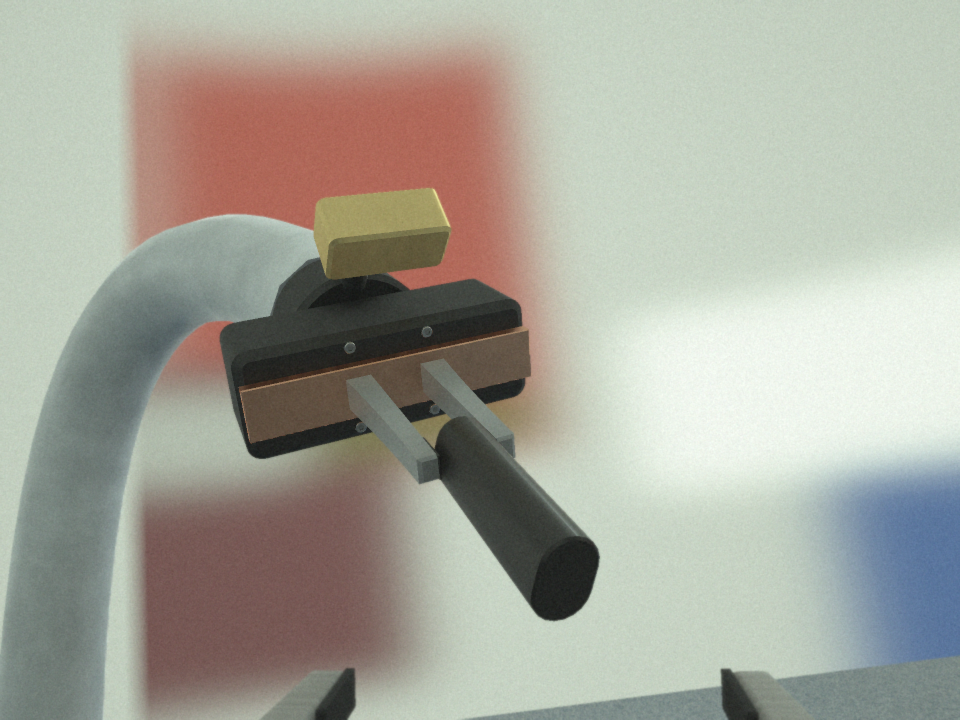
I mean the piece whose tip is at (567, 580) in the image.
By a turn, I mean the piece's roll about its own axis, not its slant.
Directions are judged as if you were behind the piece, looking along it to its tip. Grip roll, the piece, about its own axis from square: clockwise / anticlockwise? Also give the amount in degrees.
17.9° anticlockwise
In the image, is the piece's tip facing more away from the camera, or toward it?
Toward
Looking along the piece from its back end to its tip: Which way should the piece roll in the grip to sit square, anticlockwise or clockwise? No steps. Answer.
Clockwise
